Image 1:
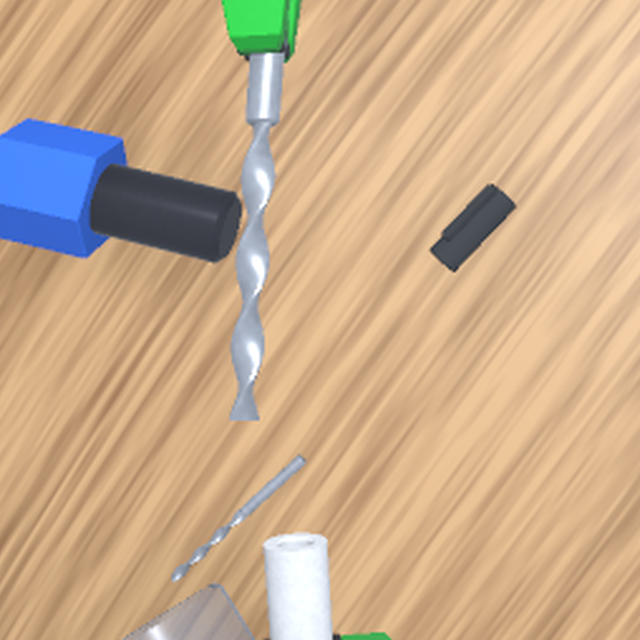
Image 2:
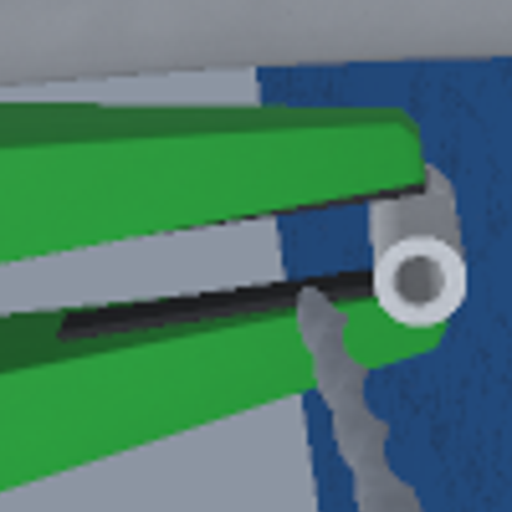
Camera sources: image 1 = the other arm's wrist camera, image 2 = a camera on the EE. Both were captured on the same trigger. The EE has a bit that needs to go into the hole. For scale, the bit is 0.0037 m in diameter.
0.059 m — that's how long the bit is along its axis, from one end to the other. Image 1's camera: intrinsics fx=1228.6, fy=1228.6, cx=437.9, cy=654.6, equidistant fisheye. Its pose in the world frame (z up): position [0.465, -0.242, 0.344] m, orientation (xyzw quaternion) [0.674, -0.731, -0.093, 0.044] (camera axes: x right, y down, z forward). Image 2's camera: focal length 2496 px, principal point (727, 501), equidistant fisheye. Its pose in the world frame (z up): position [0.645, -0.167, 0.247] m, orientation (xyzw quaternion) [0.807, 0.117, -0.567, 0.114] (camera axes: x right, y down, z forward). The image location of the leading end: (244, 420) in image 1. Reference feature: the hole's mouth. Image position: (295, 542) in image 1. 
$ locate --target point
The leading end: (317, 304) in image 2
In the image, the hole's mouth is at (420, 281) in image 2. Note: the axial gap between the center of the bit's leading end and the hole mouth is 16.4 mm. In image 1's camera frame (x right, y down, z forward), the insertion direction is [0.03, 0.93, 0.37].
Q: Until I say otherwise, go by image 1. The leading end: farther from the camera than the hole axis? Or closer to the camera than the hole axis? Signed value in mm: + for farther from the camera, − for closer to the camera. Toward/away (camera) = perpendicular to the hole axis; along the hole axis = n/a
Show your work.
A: Image 1: leading end at (244, 420), hole at (295, 542)
Image 2: leading end at (317, 304), hole at (420, 281)
Let g be the gap along the axis, d the offset away from image 1's camera, and s the offset to the right in image 1
s ≈ -4.8 mm
In image 1 it looks 13.6 mm out along the axis: 0.96 g + 0.28 d = 13.6
In image 2 it looks -7.9 mm across the axis (right is positive): 1.0 d + 0.06 s = -7.9
Solving: g = 16.4 mm, d = -7.6 mm
So: -7.6
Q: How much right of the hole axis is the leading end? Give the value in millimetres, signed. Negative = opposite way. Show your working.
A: Leading end at (244, 420), hole at (295, 542)
Gap along the axis ≈ 16.4 mm
Pushed straight in, it lands at (254, 564)
Its miss has a component of 42.2 px left
Scale that way ≈ 8.71 px/mm
Offset = 42.2 / 8.71 = 4.8 mm
So: -4.8
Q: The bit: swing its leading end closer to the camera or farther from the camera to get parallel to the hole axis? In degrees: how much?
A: 7° farther
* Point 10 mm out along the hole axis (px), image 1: (290, 459)
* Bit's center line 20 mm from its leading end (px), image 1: (254, 236)
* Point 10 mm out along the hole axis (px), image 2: (424, 321)
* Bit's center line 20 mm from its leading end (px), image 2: (358, 421)
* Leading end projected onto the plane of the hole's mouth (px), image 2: (318, 240)
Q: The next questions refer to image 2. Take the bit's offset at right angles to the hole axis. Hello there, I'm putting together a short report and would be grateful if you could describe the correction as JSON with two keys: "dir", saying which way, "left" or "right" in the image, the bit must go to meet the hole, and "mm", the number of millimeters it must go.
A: {"dir": "right", "mm": 8.1}
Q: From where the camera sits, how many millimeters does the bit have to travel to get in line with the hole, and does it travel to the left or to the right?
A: 8.1 mm, to the right
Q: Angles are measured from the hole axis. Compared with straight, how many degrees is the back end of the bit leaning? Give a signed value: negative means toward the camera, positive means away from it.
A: +5°
